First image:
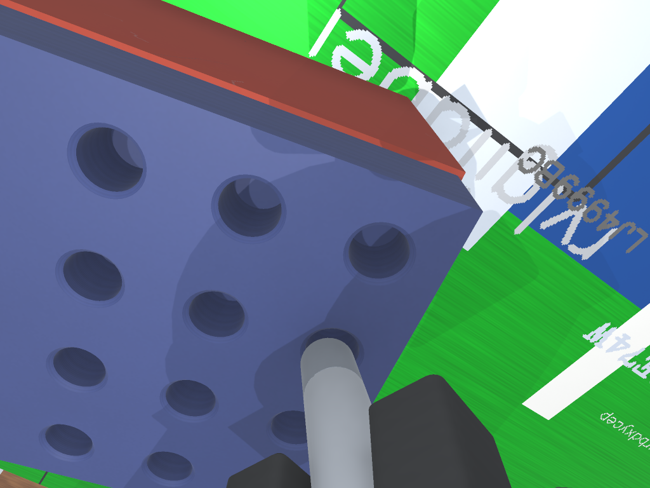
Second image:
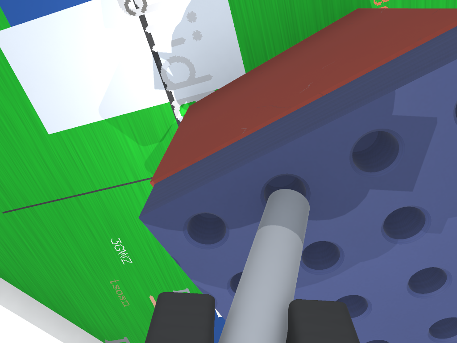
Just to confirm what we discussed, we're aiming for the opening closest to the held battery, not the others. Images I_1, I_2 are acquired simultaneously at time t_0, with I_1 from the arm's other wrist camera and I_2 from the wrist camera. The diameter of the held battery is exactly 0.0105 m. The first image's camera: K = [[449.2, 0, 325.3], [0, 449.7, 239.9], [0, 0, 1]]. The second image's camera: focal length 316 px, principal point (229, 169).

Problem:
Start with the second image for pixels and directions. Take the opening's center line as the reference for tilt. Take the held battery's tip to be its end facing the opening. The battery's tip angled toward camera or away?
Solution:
toward
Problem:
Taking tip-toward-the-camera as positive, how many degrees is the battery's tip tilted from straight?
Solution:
4 degrees
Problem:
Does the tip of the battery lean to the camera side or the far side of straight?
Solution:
It leans to the camera side, by 4°.
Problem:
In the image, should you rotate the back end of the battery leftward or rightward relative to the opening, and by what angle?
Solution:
Rightward, 18°
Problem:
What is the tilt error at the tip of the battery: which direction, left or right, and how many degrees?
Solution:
Right, 18°
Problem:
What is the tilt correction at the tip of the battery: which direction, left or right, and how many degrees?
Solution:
Left, 18°
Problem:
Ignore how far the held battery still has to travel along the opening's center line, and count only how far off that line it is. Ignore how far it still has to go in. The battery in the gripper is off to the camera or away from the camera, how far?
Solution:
Away from the camera, 0.9 mm.
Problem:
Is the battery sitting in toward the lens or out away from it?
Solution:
out
